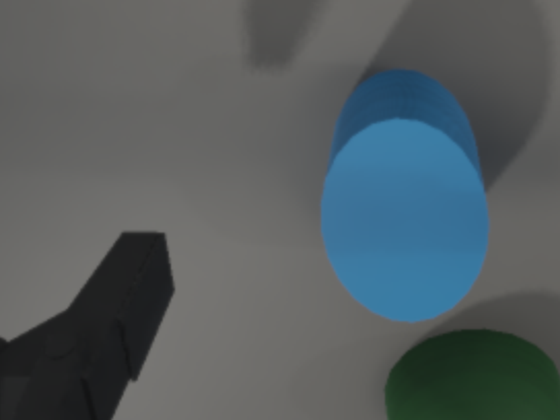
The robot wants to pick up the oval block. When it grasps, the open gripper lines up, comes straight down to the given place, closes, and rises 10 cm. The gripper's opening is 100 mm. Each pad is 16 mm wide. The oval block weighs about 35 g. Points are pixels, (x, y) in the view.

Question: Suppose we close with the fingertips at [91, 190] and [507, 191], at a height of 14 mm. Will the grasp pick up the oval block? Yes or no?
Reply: Yes
